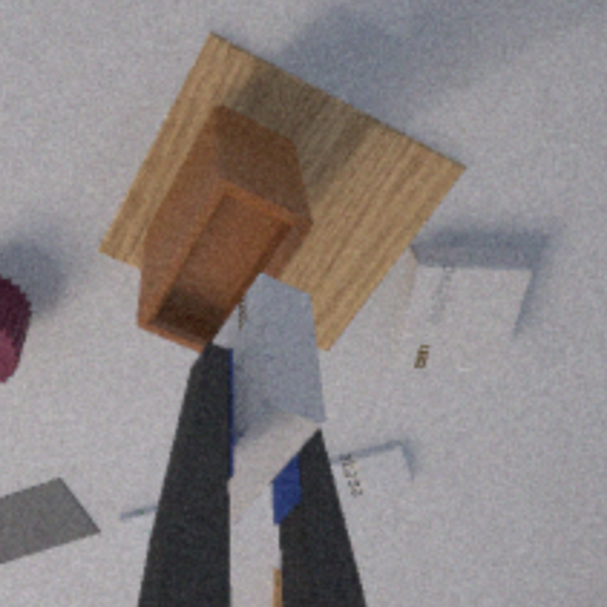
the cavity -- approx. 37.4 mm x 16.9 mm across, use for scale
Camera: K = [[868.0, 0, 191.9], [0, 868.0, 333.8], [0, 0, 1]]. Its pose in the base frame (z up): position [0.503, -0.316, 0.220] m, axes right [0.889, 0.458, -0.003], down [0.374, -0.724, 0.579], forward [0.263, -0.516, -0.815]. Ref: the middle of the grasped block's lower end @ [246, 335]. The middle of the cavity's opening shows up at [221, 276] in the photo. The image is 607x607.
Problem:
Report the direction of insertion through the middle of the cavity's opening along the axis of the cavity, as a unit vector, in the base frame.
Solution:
[0.00, 0.00, -1.00]
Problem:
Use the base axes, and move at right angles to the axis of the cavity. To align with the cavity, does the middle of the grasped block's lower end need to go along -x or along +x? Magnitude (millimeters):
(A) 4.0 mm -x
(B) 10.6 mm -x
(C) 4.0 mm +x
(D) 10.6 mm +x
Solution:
A
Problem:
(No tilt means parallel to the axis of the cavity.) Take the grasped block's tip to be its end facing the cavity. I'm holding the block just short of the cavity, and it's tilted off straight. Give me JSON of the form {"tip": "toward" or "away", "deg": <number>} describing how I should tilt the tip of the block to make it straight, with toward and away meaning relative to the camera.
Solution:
{"tip": "away", "deg": 4}
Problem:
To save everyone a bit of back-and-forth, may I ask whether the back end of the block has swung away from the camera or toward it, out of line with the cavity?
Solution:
Away
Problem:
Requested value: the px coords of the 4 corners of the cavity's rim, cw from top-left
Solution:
[228, 197], [293, 228], [215, 347], [154, 321]
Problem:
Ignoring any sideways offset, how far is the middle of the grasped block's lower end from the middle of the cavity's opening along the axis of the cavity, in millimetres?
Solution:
24.4 mm
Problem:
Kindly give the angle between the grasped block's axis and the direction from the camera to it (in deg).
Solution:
39 deg
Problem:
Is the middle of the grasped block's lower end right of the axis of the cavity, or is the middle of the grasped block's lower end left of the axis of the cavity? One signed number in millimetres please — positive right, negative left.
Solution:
4.6
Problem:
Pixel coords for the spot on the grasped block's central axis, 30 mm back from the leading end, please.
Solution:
[249, 439]
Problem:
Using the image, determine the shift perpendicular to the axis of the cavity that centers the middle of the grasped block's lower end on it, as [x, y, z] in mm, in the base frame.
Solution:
[-4.0, -2.4, 0.0]
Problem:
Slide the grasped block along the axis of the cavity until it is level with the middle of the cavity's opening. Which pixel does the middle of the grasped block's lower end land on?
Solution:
[241, 275]
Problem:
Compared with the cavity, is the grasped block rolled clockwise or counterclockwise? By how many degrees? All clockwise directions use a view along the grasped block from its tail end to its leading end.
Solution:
0 deg
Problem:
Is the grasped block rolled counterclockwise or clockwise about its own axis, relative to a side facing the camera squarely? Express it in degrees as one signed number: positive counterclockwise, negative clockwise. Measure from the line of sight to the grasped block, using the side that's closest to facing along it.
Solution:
-31
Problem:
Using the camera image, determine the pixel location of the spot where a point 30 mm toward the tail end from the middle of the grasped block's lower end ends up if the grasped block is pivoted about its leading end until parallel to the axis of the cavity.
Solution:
[253, 431]
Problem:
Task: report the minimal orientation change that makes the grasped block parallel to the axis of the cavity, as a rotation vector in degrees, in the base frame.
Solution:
[-4, 0, 0]
